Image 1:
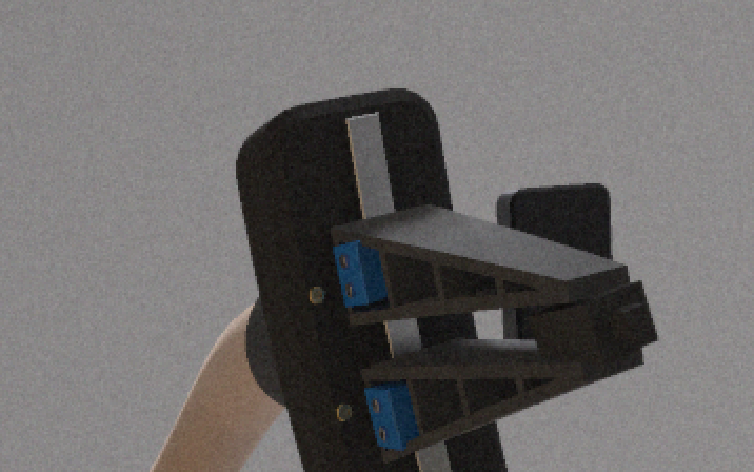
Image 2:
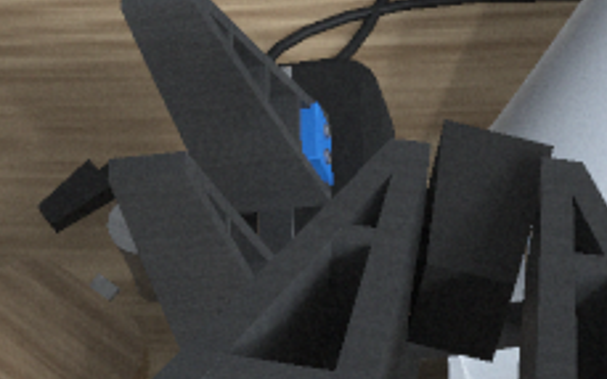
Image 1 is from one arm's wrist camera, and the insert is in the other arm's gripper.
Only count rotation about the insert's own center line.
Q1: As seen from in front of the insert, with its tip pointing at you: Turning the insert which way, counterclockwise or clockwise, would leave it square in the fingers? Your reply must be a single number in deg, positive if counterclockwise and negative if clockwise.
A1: -7
